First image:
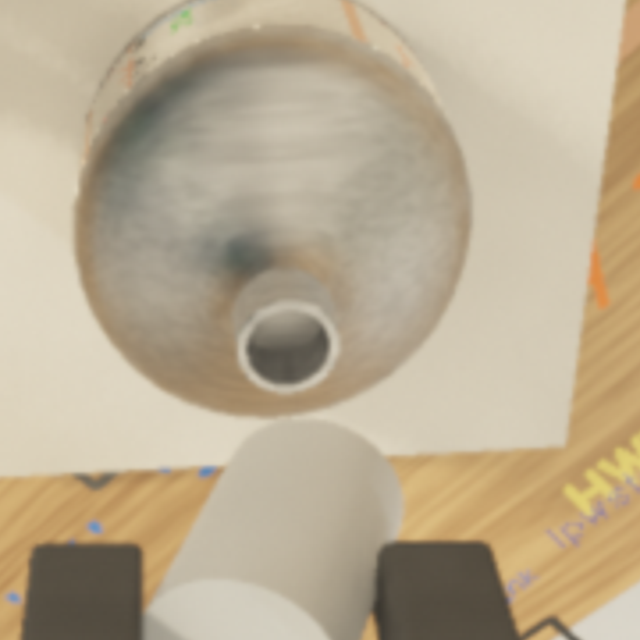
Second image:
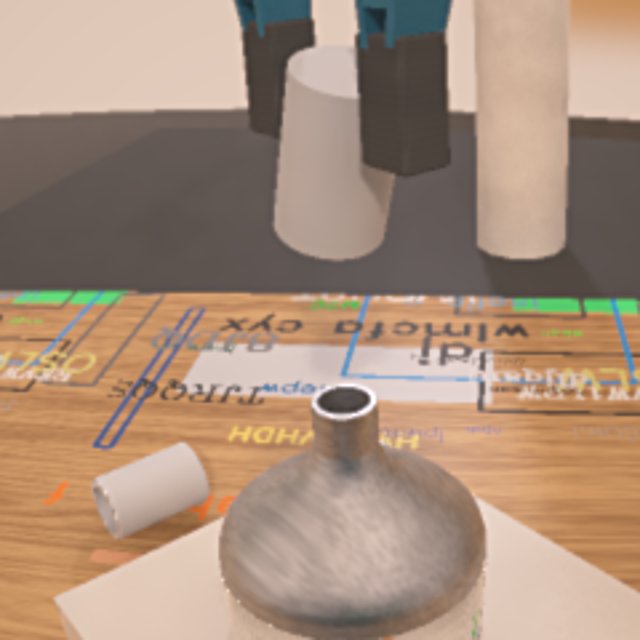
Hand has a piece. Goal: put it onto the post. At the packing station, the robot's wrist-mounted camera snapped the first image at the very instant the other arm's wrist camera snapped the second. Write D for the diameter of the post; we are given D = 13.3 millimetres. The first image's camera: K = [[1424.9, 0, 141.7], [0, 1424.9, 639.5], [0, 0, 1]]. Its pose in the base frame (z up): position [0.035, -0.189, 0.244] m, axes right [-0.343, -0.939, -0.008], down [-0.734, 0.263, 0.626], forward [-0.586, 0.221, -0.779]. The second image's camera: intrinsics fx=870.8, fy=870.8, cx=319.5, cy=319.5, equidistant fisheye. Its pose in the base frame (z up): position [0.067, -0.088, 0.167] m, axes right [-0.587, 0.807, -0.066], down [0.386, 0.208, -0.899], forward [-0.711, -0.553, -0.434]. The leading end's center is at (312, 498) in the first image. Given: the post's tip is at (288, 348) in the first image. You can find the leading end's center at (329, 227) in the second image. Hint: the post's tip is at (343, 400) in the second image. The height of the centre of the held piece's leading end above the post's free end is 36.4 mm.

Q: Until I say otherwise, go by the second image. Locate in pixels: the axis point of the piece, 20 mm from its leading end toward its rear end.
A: (341, 129)
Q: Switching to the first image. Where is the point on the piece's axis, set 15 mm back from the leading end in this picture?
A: (278, 574)
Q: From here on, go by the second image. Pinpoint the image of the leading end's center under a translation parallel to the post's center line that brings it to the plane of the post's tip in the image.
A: (340, 401)
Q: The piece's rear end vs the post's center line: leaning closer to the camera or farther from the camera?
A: closer
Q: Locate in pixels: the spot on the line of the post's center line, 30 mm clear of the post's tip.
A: (335, 258)
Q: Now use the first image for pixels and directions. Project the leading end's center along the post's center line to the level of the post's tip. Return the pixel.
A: (288, 342)
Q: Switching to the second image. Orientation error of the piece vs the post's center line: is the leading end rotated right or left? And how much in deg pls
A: 9° left
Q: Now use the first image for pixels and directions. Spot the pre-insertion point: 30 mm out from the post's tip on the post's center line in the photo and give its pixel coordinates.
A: (307, 473)
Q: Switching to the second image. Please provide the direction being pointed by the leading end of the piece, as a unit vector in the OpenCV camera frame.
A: [-0.10, 0.75, 0.66]
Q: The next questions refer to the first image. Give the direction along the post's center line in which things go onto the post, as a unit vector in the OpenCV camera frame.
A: [0.01, -0.63, 0.78]
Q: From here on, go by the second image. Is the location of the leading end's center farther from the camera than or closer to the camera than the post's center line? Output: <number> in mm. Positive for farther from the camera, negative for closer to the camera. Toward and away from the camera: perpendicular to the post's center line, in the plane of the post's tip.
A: 0
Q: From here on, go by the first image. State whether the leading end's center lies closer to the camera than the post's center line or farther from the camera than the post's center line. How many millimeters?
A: 1 mm closer
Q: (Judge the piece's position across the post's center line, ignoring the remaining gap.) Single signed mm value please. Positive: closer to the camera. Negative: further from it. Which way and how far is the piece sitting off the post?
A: 1
